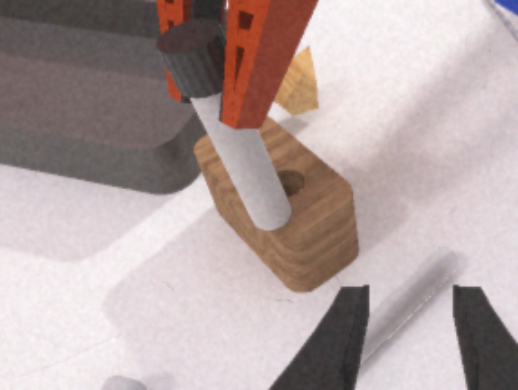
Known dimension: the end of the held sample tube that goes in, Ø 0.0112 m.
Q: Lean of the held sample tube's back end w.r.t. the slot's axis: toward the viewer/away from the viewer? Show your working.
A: Bottom at (273, 216)
50 mm back along its center line: (203, 68)
If it were straight, that would be at (231, 68)
The difference has a component of 7.3 px away from the viewer
At about 2.53 px/mm, that's 7.3 / 2.53 = 2.9 mm
Its back end leans asin(2.9 / 50) = 3° that way, so its bottom points toward the viewer
Answer: Away
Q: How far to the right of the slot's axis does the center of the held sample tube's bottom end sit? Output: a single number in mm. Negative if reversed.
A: -5.7
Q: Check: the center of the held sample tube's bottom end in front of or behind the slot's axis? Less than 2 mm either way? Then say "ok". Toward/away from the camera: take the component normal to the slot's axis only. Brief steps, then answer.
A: Bottom at (273, 216), slot at (284, 180)
Gap along the axis ≈ 0.8 mm
Pushed straight in, it lands at (273, 218)
Its miss has a component of 34.4 px toward the viewer
Scale that way ≈ 2.44 px/mm
Offset = 34.4 / 2.44 = 14.1 mm
Answer: In front
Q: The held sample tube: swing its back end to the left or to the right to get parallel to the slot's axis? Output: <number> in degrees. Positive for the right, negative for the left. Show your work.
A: Bottom at (273, 216)
50 mm back along its center line: (203, 68)
If it were straight, that would be at (231, 68)
The difference has a component of 26.9 px to the left
At about 4.73 px/mm, that's 26.9 / 4.73 = 5.7 mm
Its back end leans asin(5.7 / 50) = 7° that way, so its bottom points to the right
Answer: 7
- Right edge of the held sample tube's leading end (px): (290, 210)
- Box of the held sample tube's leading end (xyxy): [256, 203, 290, 230]
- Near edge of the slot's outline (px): (288, 193)
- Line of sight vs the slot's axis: 46 deg
